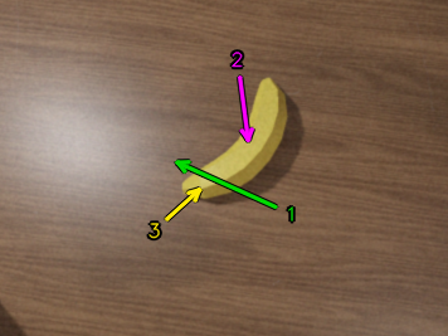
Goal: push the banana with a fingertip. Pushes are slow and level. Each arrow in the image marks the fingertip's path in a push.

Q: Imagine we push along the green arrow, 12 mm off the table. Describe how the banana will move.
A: It slides, and turns clockwise by about 30° (seen from above).
